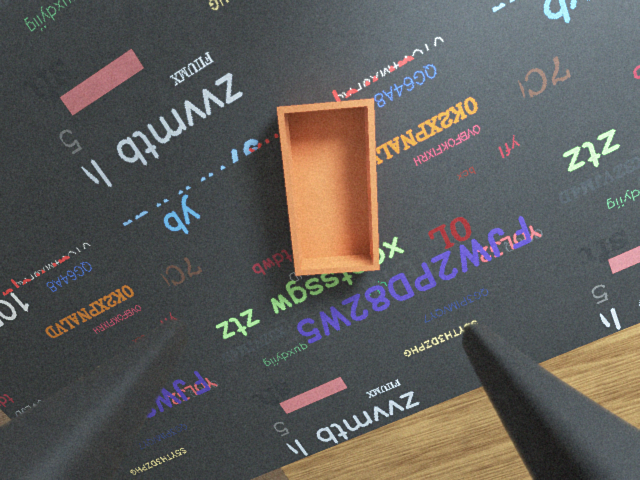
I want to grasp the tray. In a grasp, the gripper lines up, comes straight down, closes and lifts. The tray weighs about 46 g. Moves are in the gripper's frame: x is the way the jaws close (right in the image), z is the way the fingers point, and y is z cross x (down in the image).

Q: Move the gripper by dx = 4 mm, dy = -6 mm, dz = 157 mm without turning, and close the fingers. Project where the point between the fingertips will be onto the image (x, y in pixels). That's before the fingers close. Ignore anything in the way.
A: (331, 193)

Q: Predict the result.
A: The fingers miss it, and close on air.
